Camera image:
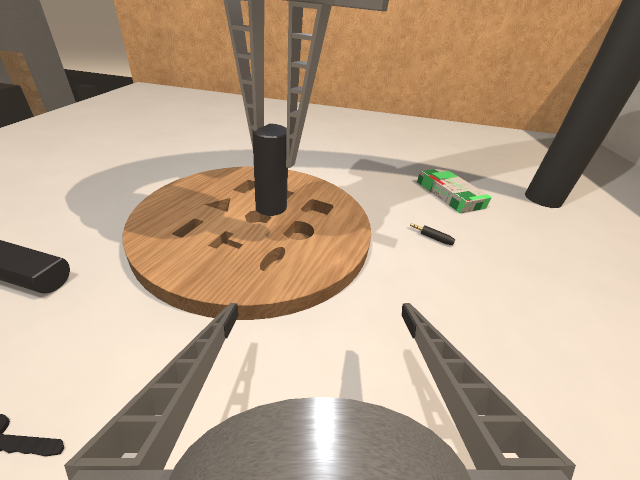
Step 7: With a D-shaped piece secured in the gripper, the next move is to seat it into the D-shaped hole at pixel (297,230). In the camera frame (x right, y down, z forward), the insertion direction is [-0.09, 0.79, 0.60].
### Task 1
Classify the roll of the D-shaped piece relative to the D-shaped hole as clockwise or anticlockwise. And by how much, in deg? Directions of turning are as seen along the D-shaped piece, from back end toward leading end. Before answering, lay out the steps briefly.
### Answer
Across its leading end, its midline runs from [260, 204] to [280, 210]
Matched to the D-shaped hole, that would run from [260, 204] to [280, 210]
So it's rolled about 0°
So: 0°
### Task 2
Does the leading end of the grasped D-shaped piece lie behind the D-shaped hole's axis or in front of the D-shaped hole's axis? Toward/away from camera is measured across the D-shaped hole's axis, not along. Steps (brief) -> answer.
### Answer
Leading end at [270, 207], D-shaped hole at [297, 230]
Gap along the axis ≈ 30.3 mm
Pushed straight in, it lands at [270, 236]
Its miss has a component of 7.1 px toward the viewer
Scale that way ≈ 0.64 px/mm
Offset = 7.1 / 0.64 = 11.1 mm
So: in front
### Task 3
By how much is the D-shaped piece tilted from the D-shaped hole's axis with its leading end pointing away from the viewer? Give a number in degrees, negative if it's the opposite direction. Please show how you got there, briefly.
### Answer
If it were straight, the D-shaped piece would be seen about 58° from end-on
It's seen about 57° from end-on
Its back end leans 58 - 57 = 1° toward the viewer, so its leading end points away from the viewer
So: 1
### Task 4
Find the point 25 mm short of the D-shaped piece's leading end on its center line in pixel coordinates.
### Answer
[270, 180]
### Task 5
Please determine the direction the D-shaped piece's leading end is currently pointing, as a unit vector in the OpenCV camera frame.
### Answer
[-0.09, 0.78, 0.62]
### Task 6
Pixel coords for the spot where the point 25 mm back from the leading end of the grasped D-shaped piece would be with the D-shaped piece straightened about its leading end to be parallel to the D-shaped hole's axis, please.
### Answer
[270, 180]
